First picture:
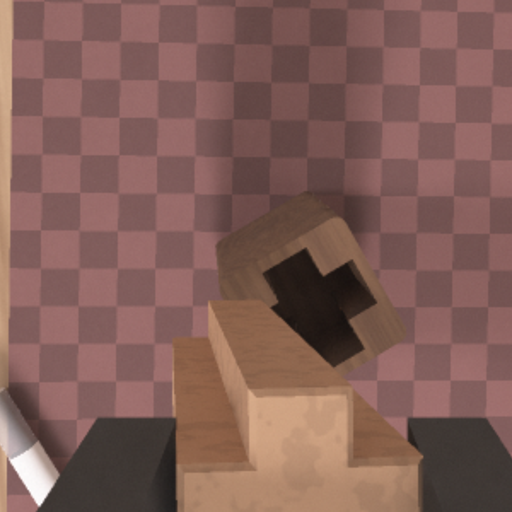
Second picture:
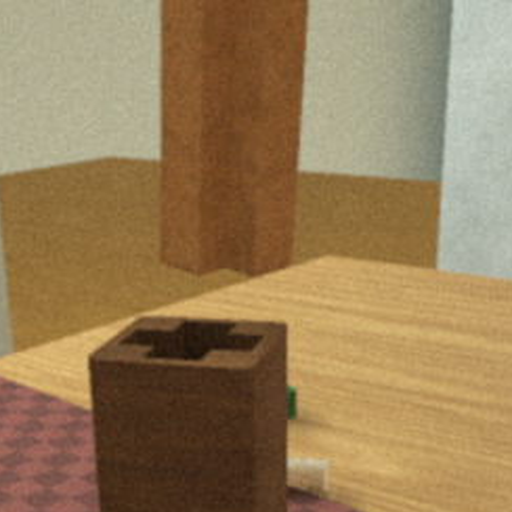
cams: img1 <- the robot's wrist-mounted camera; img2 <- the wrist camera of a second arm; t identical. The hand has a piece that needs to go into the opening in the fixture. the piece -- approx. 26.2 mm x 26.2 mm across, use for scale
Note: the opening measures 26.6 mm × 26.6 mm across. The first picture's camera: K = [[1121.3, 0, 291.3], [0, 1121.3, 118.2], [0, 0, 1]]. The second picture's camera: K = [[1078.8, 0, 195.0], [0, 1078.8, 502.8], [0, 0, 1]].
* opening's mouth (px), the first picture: (313, 311)
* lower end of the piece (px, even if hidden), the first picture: (234, 362)
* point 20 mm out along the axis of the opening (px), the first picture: (323, 329)
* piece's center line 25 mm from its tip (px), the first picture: (242, 380)
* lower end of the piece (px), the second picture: (225, 257)
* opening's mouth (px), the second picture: (191, 339)
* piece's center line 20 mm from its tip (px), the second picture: (229, 157)
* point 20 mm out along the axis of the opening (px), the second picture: (188, 235)
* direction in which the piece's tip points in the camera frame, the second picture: [-0.02, 0.87, 0.50]
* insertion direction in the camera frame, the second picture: [0.03, 0.91, 0.41]
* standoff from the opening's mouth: 11.8 mm
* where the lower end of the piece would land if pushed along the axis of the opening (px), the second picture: (227, 314)
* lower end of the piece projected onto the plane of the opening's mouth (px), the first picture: (233, 349)
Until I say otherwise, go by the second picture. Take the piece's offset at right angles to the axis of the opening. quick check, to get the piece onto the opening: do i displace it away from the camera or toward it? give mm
toward the camera, 18.4 mm
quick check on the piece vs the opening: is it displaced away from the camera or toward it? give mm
away from the camera, 18.4 mm
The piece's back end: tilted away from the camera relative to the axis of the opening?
no
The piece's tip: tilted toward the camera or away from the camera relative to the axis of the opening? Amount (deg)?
away, 5°
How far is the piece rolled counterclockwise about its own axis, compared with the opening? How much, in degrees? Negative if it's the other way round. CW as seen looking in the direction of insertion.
-30
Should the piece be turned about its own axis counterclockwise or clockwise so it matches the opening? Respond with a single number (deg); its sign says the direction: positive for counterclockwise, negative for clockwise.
30
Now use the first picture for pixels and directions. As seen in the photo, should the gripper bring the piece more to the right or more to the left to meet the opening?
It should bring it more to the right.
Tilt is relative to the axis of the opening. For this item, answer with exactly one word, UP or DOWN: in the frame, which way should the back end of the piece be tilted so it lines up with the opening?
DOWN
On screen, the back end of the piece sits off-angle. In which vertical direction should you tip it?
Down
